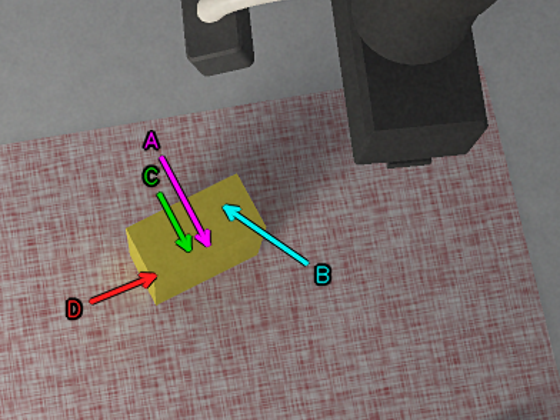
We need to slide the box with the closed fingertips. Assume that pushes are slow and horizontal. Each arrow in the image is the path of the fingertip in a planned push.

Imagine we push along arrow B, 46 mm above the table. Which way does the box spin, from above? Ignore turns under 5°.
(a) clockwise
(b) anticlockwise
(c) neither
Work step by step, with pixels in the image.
The push goes from [306, 263] to [225, 207].
In the image, it goes mostly left.
The center of mass is at [194, 242].
The push's line passes above the center of mass.
Pushing left, above the center of mass, turns it counterclockwise.
Answer: b
